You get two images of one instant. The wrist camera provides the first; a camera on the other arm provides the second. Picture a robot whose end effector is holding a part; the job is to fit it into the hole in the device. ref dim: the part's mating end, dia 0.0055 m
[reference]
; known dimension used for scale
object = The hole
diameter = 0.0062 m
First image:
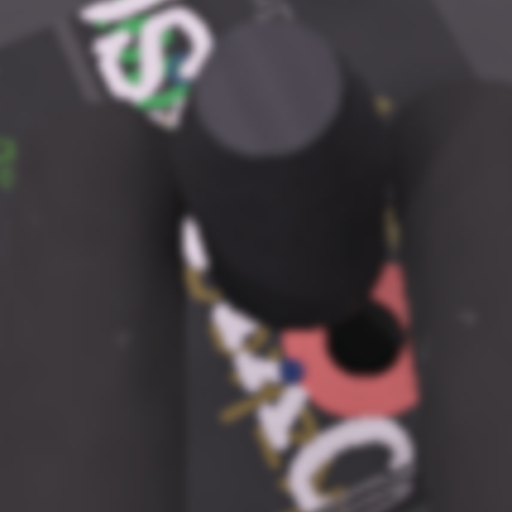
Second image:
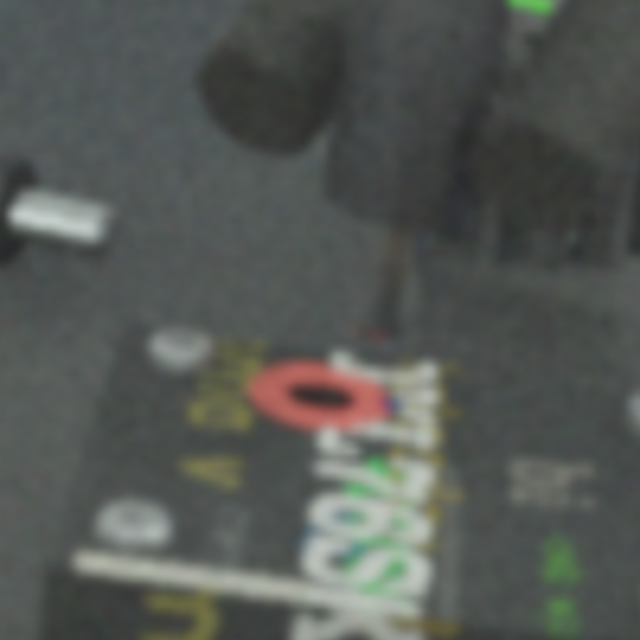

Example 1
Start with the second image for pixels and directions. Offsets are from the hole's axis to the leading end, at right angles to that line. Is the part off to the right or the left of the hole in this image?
The right
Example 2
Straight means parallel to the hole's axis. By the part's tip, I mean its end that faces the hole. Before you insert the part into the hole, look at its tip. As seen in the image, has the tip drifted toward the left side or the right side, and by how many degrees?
The left side, 3 degrees
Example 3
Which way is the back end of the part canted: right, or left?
It's canted right.
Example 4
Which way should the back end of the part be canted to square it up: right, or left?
It should be canted left.
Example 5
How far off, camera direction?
2.3 mm too close to the camera.
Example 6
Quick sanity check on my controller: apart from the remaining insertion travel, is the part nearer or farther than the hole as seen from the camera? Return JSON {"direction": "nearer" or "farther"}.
{"direction": "nearer"}
